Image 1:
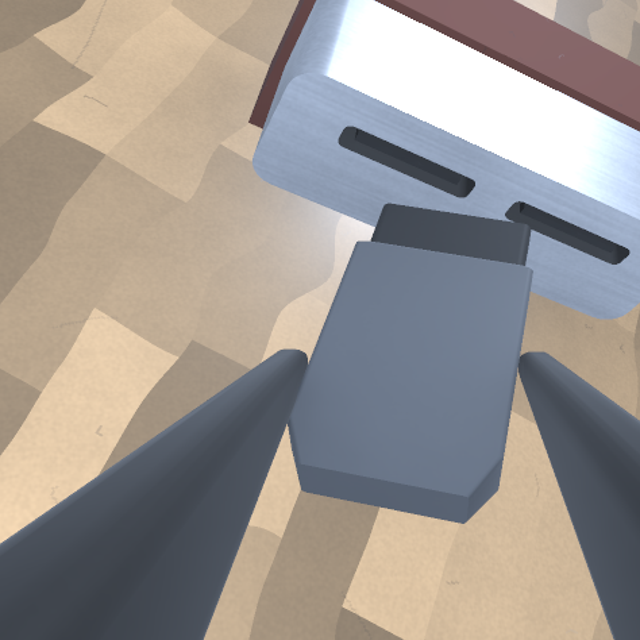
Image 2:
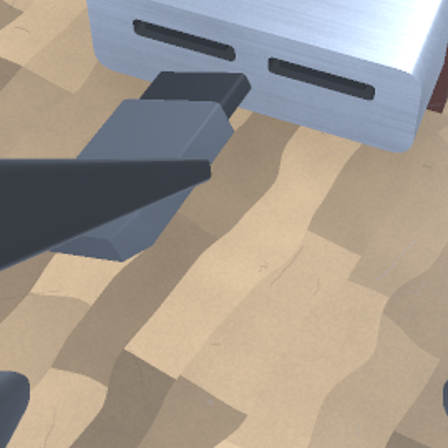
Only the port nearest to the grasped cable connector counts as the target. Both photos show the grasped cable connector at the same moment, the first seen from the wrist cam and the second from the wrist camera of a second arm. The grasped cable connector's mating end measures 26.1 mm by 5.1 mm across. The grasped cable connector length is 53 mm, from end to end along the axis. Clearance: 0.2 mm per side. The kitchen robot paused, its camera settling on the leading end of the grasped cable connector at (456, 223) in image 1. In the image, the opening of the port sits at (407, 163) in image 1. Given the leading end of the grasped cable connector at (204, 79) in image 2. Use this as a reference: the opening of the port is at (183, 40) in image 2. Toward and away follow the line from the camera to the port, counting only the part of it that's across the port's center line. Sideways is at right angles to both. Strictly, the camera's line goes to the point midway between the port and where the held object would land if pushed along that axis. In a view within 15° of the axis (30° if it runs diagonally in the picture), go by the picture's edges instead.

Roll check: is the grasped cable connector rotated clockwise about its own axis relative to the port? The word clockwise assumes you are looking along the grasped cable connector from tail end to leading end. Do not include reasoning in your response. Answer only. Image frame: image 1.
No
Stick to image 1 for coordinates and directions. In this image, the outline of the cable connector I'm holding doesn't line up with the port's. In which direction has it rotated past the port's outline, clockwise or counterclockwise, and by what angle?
Counterclockwise, 26°.
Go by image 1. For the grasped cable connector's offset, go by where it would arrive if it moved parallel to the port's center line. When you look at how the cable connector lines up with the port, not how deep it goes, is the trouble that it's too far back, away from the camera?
Yes
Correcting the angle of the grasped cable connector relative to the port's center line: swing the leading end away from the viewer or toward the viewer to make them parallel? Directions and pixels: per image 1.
Toward
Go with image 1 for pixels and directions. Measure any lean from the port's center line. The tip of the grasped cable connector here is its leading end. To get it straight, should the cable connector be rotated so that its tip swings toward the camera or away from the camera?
Toward the camera
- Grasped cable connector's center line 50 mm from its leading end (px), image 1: (388, 473)
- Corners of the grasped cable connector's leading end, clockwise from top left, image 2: (158, 70), (245, 72), (253, 89), (167, 87)
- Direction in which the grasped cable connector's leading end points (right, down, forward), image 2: [0.47, -0.70, 0.54]
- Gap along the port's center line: 11.2 mm
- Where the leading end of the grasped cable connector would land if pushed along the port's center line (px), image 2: (222, 47)
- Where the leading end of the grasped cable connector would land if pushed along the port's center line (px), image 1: (460, 180)
